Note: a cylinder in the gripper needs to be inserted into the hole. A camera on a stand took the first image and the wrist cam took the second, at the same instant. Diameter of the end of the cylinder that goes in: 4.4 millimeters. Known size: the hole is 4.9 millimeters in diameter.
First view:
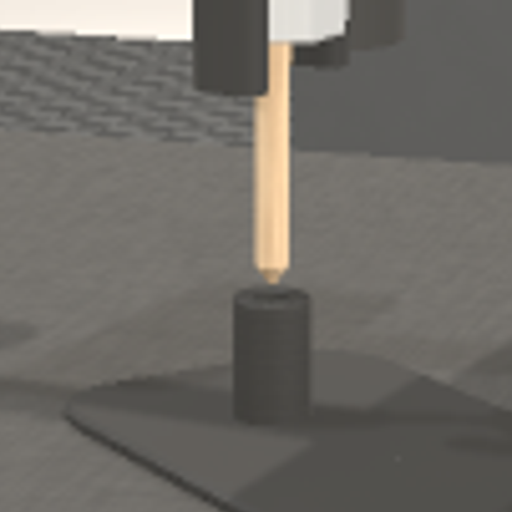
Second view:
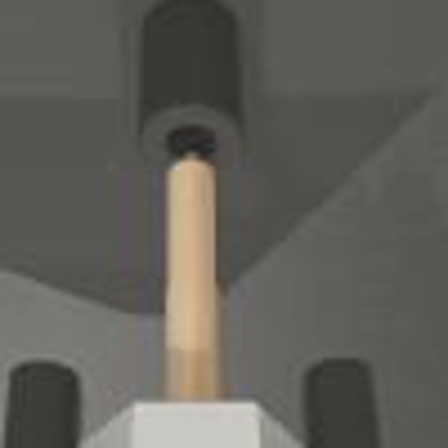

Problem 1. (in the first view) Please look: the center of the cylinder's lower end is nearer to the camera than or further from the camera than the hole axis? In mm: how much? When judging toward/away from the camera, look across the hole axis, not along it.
0.0 mm
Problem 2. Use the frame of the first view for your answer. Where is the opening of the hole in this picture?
[271, 295]
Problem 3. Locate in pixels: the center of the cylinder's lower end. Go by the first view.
[272, 283]
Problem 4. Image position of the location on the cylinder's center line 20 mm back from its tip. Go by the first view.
[272, 137]
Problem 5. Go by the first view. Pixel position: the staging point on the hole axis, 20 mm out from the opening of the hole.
[272, 148]
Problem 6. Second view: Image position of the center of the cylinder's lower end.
[191, 155]
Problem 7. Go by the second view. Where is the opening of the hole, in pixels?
[191, 143]
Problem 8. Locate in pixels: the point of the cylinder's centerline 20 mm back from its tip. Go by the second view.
[191, 318]
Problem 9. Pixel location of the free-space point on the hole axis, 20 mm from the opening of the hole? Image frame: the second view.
[192, 303]
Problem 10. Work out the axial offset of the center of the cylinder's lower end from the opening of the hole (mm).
1.6 mm
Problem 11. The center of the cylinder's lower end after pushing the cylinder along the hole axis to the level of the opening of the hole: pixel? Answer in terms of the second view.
[190, 144]
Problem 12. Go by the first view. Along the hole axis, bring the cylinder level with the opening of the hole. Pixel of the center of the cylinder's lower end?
[271, 295]
